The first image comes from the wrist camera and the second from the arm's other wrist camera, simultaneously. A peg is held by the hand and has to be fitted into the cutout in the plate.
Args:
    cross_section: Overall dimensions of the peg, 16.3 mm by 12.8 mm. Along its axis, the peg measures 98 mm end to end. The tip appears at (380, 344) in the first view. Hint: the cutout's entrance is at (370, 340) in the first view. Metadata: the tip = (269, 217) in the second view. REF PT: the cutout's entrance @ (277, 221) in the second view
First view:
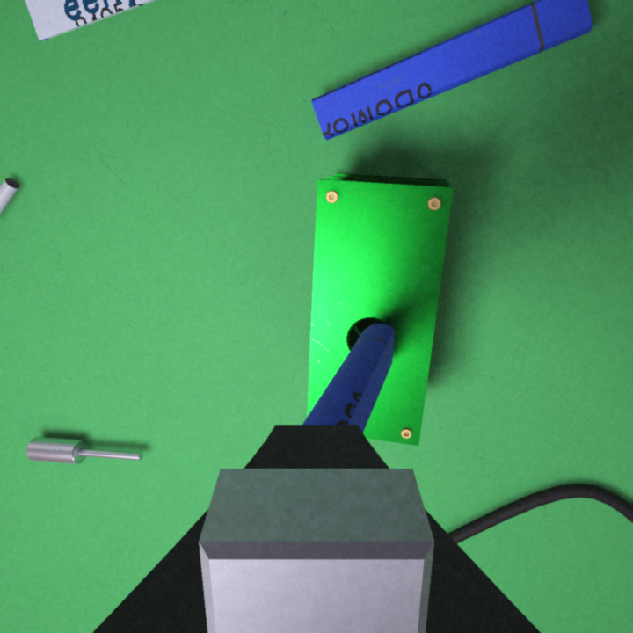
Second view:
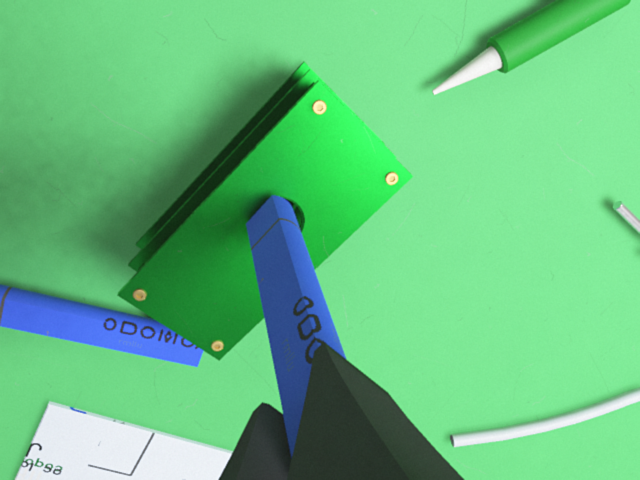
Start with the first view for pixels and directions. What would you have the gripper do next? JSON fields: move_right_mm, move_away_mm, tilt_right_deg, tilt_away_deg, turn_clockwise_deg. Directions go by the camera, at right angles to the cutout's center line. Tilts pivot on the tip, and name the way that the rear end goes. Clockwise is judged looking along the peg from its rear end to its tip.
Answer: {"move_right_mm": -4.0, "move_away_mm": 0.3, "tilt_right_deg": 6, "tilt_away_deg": 0, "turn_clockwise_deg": 3}

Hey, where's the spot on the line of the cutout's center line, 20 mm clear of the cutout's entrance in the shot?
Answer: (365, 362)

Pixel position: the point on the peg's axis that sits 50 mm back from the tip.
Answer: (348, 406)

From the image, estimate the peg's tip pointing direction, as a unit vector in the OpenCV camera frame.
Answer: [0.30, -0.30, 0.91]

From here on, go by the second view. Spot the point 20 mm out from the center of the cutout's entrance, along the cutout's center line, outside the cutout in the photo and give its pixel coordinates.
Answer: (282, 248)

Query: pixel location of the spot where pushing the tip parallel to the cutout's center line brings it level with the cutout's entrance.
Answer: (269, 214)

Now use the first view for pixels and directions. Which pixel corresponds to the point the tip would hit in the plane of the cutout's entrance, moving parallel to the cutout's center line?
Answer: (381, 342)

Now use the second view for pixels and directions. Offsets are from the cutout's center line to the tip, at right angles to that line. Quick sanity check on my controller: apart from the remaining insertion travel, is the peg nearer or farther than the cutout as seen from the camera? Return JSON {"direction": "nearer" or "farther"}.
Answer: {"direction": "nearer"}

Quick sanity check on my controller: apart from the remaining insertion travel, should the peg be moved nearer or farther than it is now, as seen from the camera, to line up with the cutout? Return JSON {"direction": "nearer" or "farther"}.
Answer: {"direction": "farther"}

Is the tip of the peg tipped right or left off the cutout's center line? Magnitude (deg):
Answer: left, 4°

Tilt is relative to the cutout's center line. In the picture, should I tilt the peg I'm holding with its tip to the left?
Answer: No
